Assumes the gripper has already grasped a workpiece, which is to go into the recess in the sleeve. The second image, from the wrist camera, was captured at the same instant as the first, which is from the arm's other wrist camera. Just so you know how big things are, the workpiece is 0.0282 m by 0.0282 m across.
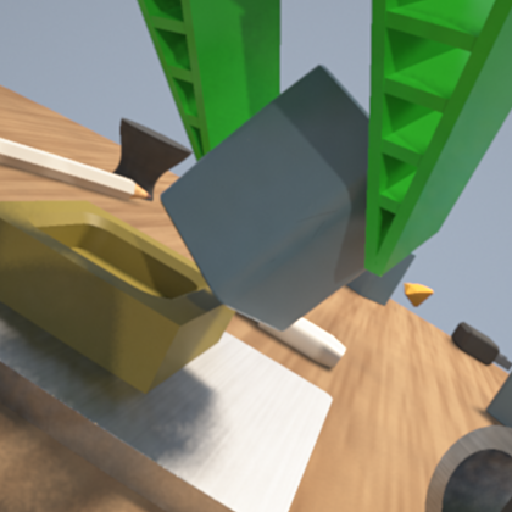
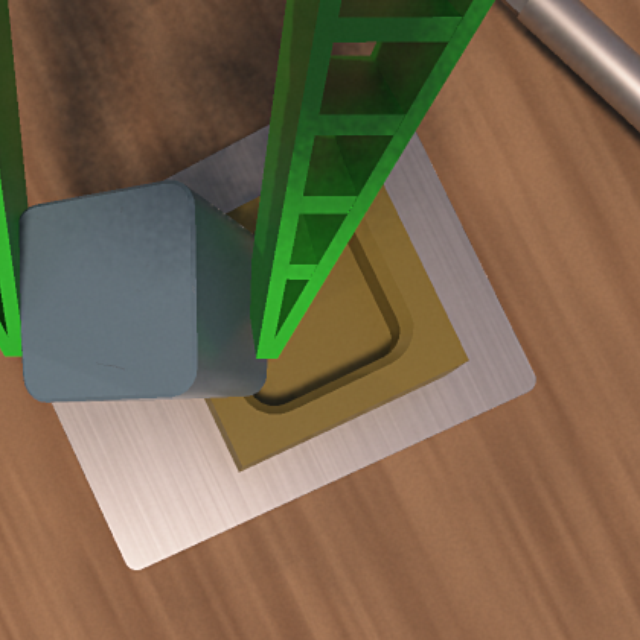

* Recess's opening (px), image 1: (123, 250)
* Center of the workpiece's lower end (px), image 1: (222, 265)
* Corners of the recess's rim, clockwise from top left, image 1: (26, 218), (97, 215), (208, 279), (158, 297)
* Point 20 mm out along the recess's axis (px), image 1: (167, 164)
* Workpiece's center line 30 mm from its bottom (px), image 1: (346, 167)
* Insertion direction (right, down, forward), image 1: [-0.49, 0.81, 0.32]
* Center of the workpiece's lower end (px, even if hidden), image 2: (193, 322)
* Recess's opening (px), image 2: (302, 306)
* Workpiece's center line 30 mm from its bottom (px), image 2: (126, 305)
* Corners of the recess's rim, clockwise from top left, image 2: (195, 272), (342, 197), (412, 342), (262, 413)
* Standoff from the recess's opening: 8.6 mm
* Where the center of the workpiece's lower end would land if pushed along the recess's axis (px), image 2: (194, 335)
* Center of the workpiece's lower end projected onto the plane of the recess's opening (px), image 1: (201, 303)

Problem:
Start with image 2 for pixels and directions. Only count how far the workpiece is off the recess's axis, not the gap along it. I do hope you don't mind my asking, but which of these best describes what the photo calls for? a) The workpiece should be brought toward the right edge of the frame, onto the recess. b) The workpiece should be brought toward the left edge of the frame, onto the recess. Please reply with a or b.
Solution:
a

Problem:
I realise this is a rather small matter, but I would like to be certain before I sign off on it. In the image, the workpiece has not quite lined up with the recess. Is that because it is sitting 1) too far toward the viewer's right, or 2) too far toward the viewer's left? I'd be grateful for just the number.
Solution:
2

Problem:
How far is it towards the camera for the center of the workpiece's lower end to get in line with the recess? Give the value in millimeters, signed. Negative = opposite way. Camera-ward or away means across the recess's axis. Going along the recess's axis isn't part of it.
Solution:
-9.1

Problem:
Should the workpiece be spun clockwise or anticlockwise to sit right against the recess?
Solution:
anticlockwise

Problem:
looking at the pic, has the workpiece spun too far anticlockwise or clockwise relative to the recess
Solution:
clockwise

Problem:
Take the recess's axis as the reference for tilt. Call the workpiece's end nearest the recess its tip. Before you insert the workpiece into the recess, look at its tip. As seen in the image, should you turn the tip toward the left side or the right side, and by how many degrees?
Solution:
The left side, 17 degrees

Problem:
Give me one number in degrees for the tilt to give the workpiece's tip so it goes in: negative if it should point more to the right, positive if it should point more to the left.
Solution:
+17°

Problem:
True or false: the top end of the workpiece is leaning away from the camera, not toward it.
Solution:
False

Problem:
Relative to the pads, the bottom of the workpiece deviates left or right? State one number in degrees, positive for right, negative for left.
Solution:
24
